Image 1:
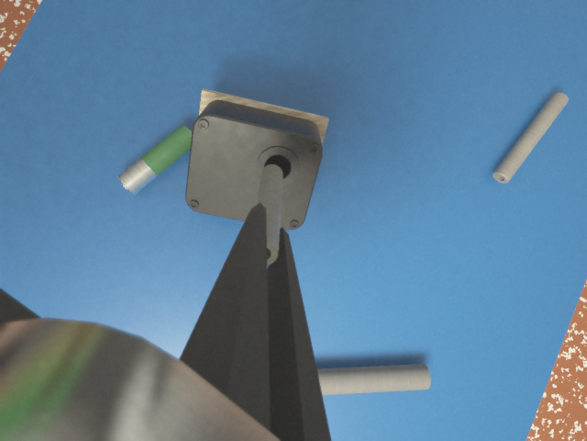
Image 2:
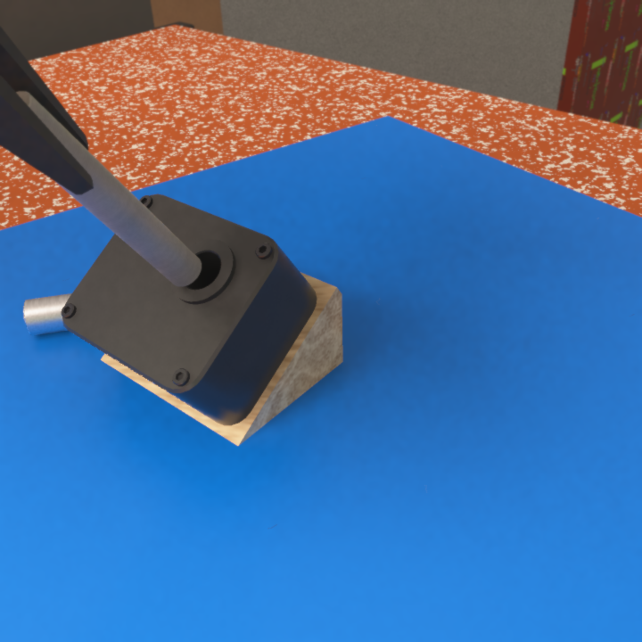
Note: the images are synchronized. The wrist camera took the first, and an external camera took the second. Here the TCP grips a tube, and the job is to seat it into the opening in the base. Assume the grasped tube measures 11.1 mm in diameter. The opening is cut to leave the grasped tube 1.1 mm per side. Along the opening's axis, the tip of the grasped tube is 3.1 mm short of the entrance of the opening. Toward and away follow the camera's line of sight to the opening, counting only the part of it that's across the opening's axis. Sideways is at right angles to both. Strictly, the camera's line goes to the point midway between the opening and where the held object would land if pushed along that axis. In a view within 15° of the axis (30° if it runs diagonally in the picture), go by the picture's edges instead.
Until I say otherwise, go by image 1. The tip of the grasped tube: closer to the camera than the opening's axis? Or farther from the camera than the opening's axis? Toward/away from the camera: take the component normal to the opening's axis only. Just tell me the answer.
farther
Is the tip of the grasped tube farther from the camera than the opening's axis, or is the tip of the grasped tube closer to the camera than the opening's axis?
farther
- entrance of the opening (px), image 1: (277, 167)
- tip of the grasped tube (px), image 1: (272, 174)
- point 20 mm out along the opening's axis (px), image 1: (276, 183)
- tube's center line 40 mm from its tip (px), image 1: (267, 210)
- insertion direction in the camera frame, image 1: [0.00, -0.48, 0.88]
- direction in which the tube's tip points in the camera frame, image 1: [0.00, -0.48, 0.88]
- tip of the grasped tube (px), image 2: (185, 270)
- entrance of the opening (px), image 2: (201, 269)
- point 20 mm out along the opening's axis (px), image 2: (165, 235)
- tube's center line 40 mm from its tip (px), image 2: (105, 196)
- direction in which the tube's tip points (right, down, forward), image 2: [0.37, 0.43, 0.82]
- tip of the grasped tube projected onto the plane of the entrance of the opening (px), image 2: (191, 275)
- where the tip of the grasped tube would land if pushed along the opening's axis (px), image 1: (272, 172)
